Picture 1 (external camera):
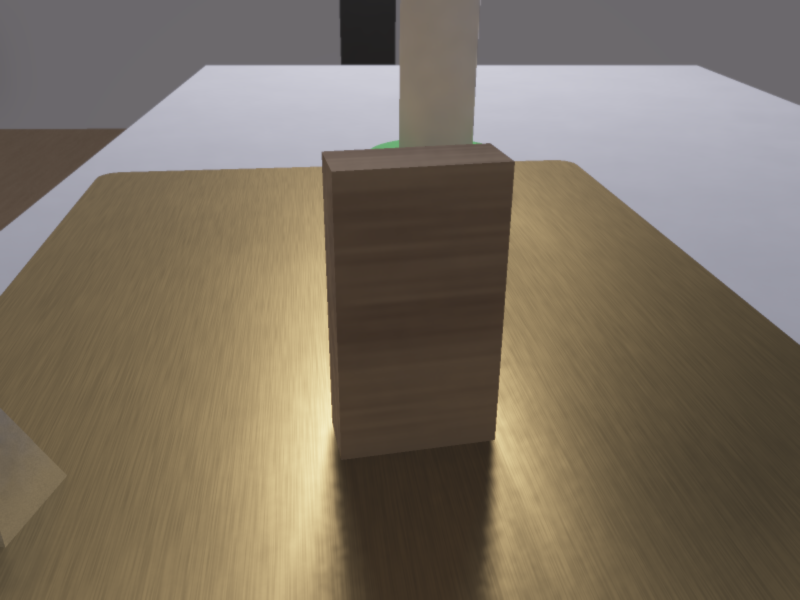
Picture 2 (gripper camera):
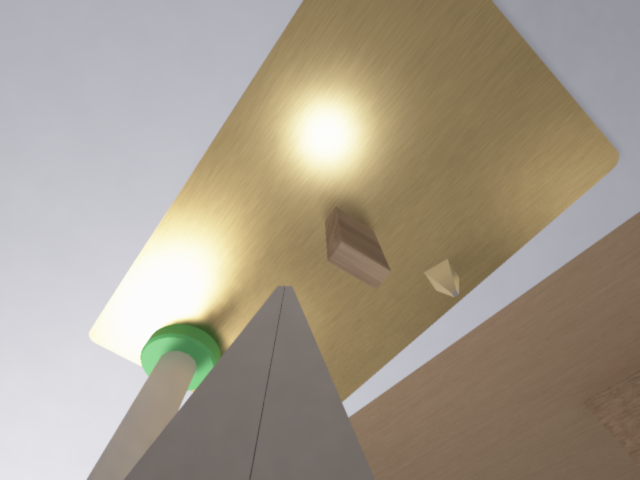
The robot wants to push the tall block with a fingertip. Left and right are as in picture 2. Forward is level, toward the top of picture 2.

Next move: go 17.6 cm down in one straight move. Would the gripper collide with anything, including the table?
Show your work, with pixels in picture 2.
Path of the gripper's tip: [285, 295] to [304, 178]
Height above the table: 21.6 cm to 4.0 cm
Nothing is in the way.
Answer: No.
